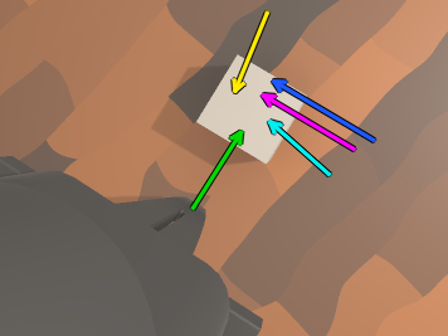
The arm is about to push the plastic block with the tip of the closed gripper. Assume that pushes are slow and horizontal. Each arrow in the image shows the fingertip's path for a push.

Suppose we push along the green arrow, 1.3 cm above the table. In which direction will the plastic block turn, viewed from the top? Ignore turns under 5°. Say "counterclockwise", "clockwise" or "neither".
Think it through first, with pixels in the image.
The push goes from [193, 207] to [241, 132].
In the image, it goes mostly up.
The center of mass is at [255, 110].
The push's line passes through the center of mass.
Pushing up, through the center of mass, slides it with almost no turn.
Answer: neither
